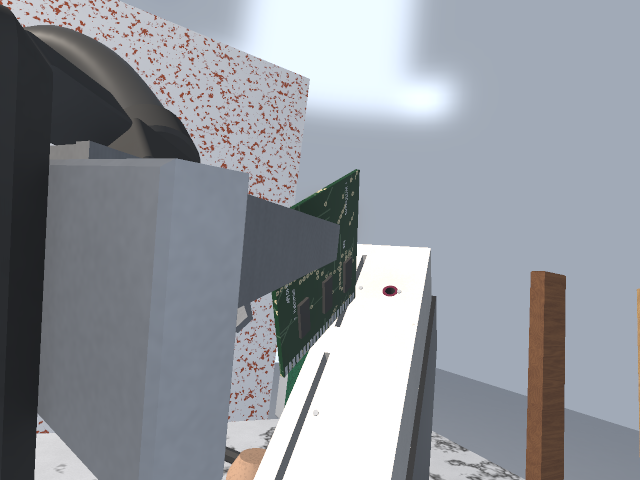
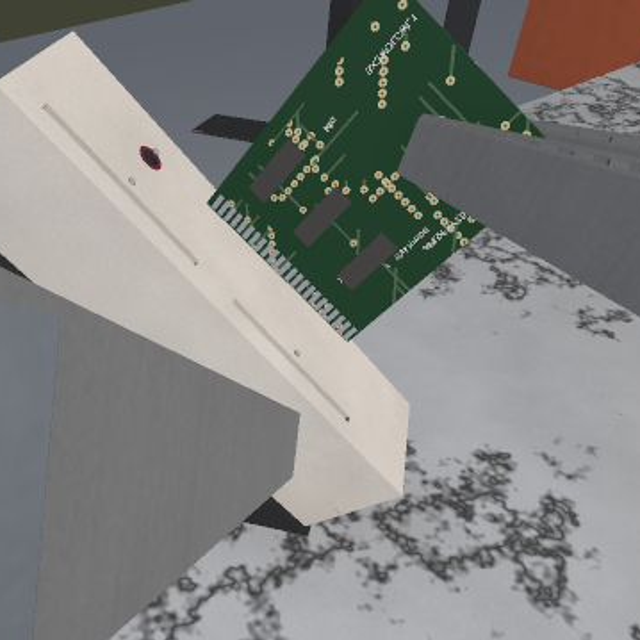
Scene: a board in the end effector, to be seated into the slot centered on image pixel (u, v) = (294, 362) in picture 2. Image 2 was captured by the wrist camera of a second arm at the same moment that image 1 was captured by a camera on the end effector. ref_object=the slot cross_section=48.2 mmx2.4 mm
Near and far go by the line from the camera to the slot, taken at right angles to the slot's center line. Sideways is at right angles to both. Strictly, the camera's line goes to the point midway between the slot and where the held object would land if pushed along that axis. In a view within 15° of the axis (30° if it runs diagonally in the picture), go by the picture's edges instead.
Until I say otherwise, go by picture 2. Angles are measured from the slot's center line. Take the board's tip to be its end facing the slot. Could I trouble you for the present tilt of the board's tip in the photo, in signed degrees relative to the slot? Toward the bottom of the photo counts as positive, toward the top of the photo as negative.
+11°
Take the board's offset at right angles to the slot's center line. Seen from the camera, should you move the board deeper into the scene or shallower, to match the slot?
Deeper
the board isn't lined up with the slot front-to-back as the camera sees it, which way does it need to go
back, away from the camera
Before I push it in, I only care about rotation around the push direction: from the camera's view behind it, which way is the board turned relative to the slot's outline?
Clockwise
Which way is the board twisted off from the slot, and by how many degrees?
Clockwise, 13°
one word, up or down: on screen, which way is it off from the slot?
up
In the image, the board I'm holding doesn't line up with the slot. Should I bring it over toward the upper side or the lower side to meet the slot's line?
lower
